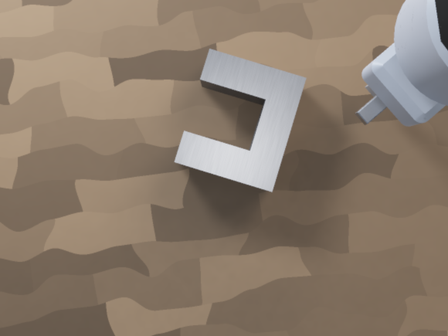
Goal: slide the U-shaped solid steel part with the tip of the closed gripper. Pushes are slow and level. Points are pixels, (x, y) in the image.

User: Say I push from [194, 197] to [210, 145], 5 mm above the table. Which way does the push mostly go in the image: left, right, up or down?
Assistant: up

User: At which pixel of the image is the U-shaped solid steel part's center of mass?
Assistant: [246, 124]

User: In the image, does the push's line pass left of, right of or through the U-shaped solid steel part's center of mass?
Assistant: Left of it

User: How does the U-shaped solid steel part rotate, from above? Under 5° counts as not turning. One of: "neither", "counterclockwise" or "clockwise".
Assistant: clockwise
